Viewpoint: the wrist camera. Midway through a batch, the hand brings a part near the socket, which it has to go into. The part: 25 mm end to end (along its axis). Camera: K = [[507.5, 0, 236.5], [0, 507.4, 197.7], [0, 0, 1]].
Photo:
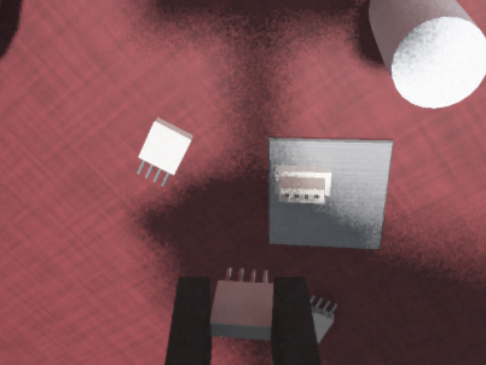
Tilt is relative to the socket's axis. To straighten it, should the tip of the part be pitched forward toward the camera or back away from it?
The tip should be pitched forward toward the camera.
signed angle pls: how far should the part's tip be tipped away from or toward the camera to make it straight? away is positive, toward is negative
-4.6°
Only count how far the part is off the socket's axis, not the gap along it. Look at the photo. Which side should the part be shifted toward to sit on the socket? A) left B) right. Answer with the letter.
B
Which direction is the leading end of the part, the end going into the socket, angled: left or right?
left
